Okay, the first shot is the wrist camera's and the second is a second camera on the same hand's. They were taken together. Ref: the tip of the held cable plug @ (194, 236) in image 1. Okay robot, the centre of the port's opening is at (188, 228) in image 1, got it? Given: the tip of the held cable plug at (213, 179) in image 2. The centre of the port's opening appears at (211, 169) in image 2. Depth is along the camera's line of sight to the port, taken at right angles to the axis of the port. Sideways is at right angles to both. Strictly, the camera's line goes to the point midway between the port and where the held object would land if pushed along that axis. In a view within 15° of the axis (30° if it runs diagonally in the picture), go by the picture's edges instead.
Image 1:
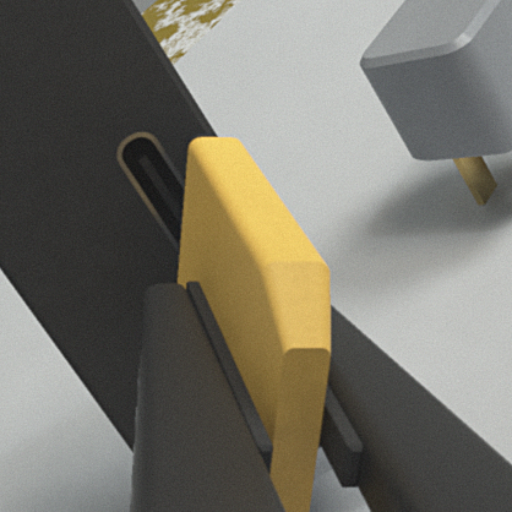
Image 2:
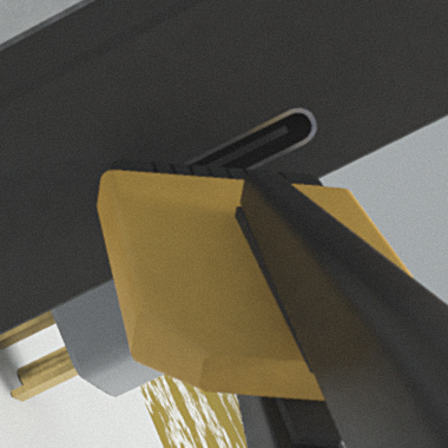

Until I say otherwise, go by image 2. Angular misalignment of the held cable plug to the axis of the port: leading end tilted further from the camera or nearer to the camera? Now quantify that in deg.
further, 4 degrees
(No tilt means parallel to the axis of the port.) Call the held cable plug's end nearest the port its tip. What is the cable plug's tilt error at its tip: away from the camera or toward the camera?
The tip is off by 4° away from the camera.
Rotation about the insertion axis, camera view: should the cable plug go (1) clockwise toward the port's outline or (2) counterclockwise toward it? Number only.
2
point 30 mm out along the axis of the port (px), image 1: (251, 323)
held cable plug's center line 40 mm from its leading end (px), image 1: (271, 398)
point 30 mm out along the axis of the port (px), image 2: (272, 283)
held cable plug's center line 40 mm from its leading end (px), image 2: (287, 333)
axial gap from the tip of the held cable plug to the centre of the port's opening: 2.7 mm
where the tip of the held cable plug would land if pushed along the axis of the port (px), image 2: (209, 170)
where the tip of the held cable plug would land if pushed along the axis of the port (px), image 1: (189, 229)
